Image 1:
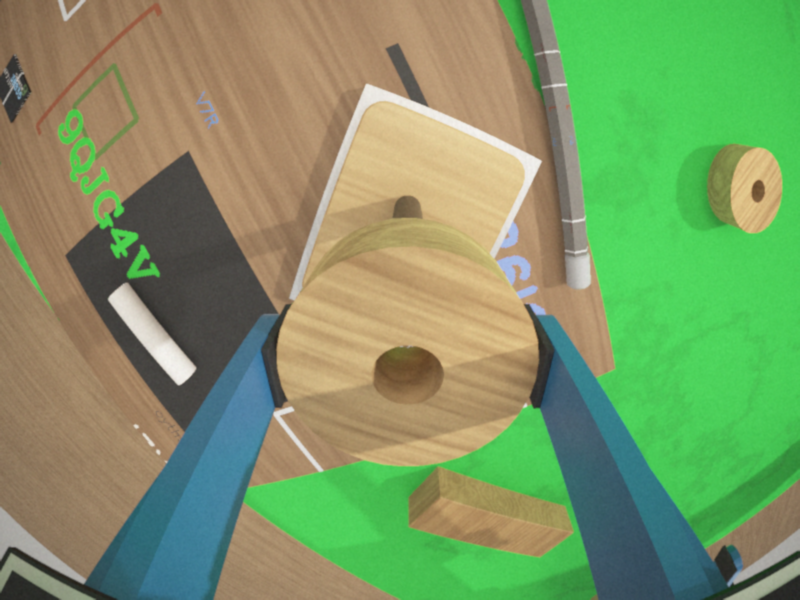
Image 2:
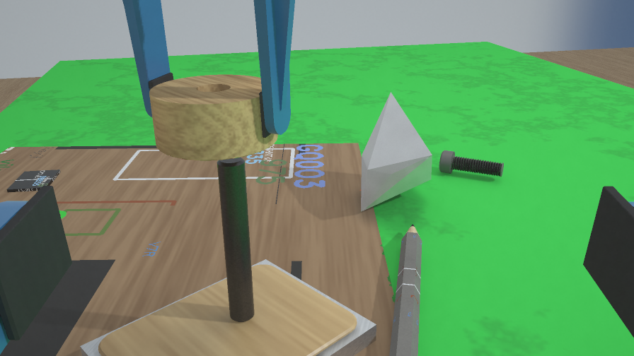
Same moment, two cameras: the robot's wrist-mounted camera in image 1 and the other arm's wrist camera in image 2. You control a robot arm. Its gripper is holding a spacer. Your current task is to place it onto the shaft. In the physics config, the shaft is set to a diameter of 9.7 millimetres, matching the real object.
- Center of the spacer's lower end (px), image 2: (217, 139)
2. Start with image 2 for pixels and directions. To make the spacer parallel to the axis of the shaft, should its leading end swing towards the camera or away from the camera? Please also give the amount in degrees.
0°
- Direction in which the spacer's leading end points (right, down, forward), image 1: [0.01, -0.41, 0.91]
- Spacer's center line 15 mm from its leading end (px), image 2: (214, 95)
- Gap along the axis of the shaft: 9.5 mm
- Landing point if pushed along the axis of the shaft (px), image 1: (407, 301)
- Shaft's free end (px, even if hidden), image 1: (407, 270)
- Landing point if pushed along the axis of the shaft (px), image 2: (219, 165)
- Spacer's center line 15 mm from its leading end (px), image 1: (407, 366)
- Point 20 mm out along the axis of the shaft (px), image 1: (407, 314)
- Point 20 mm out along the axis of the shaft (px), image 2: (226, 104)
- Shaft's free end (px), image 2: (230, 159)
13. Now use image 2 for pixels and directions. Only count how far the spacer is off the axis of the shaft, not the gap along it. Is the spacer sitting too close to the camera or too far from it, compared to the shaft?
Too close
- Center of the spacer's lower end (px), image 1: (407, 322)
